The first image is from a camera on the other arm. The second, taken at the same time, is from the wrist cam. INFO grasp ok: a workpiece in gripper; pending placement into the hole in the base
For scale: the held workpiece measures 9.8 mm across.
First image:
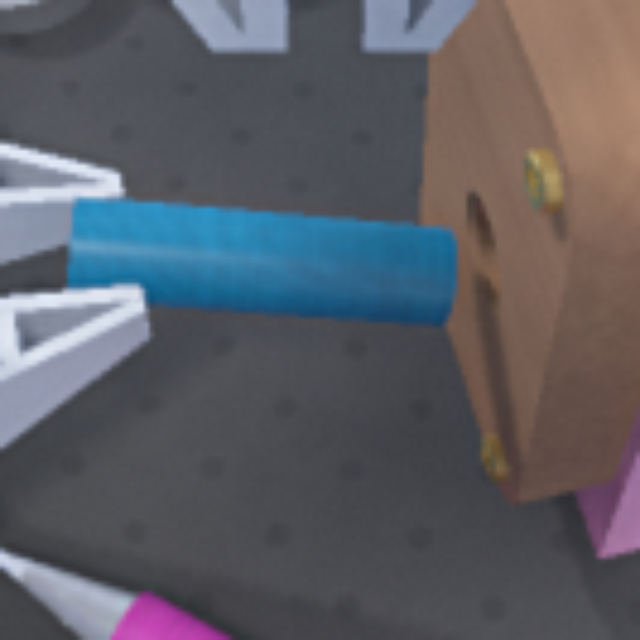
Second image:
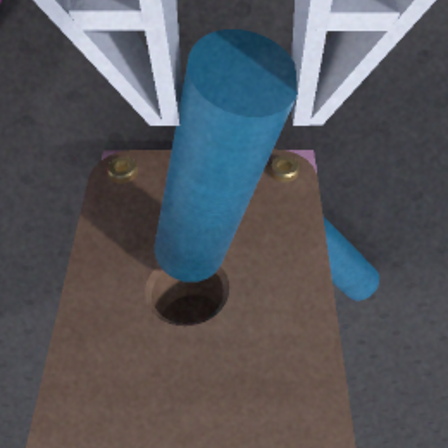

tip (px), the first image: [444, 277]
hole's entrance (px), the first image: [483, 249]
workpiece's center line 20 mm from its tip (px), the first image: [244, 261]
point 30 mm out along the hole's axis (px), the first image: [177, 314]
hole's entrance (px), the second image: [187, 288]
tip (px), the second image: [189, 249]
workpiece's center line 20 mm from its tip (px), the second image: [213, 173]
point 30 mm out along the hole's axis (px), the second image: [166, 123]
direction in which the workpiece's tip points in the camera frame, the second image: [-0.23, 0.48, 0.84]
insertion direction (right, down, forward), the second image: [-0.02, 0.66, 0.75]
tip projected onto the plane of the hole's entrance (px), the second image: [191, 264]
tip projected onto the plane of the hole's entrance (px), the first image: [479, 269]
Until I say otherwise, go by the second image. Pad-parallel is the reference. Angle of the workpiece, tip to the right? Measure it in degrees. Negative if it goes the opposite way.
-12
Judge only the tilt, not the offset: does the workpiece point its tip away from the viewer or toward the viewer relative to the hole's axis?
away
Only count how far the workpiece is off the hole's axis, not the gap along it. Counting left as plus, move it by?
1.0 mm
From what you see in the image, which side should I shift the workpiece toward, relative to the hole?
The left
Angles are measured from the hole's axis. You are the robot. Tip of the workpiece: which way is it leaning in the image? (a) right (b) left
b
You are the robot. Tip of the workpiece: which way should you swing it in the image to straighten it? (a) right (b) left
a
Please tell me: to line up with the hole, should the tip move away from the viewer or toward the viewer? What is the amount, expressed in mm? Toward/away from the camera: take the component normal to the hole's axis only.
toward, 4.1 mm
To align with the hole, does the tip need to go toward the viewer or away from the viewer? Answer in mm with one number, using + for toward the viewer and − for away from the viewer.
4.1
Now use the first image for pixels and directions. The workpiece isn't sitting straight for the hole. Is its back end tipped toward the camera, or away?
Toward
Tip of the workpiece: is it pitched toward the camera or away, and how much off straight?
Away, 4°
